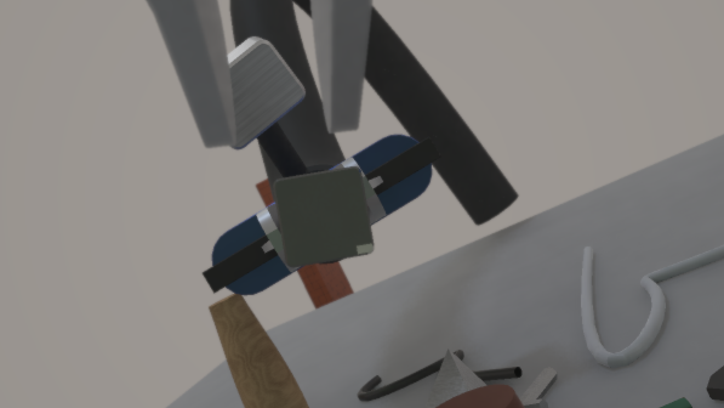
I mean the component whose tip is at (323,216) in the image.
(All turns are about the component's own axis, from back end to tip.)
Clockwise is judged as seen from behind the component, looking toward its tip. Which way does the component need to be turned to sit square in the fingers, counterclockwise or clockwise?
clockwise
